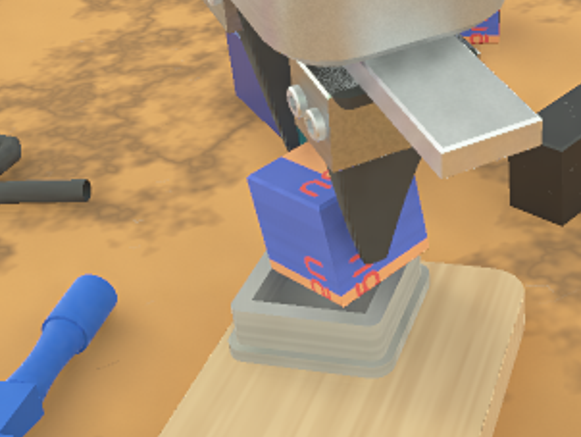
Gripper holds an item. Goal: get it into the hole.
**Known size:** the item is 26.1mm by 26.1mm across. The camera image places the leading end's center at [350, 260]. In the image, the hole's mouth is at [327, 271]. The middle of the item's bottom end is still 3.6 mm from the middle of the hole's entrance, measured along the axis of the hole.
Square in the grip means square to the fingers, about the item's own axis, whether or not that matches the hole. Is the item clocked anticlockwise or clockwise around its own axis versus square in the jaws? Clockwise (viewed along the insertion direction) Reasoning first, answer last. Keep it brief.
Across its leading end, its midline runs from [309, 288] to [389, 234]
Square in the fingers, that would run from [302, 281] to [398, 240]
So it's rolled about 17° anticlockwise
Answer: anticlockwise
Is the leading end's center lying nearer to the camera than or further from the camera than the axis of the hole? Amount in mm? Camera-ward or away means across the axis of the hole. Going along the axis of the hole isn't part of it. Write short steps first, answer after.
Leading end at [350, 260], hole at [327, 271]
Gap along the axis ≈ 3.6 mm
Pushed straight in, it lands at [352, 273]
Its miss has a component of 5.5 px nearer to the camera
Scale that way ≈ 2.53 px/mm
Offset = 5.5 / 2.53 = 2.2 mm
Answer: nearer, 2.2 mm
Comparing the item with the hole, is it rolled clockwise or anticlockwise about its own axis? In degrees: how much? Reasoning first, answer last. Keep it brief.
Across its leading end, its midline runs from [309, 288] to [389, 234]
Matched to the hole, that would run from [333, 293] to [367, 230]
So it's rolled about 31° clockwise
Answer: clockwise, 31°
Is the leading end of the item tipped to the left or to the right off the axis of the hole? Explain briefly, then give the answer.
Leading end at [350, 260]
10 mm back along its center line: [342, 224]
If it were straight, that would be at [346, 224]
The difference has a component of 4.4 px to the left
At about 4.45 px/mm, that's 4.4 / 4.45 = 1.0 mm
Its top leans asin(1.0 / 10) = 6° that way, so its leading end points to the right
Answer: right
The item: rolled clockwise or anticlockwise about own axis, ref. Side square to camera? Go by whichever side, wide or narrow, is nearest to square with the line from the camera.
anticlockwise
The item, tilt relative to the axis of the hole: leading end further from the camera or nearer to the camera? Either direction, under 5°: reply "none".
none
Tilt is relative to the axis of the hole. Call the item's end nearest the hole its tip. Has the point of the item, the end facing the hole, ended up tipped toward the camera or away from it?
Toward the camera
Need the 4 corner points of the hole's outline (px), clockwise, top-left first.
[294, 232], [399, 243], [365, 313], [251, 300]
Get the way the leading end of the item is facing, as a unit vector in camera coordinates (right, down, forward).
[0.16, 0.87, 0.46]
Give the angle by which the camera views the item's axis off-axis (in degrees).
57°
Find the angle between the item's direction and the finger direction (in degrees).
13°
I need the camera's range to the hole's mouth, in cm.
27.2 cm
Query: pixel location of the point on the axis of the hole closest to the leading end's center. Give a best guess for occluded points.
[326, 258]
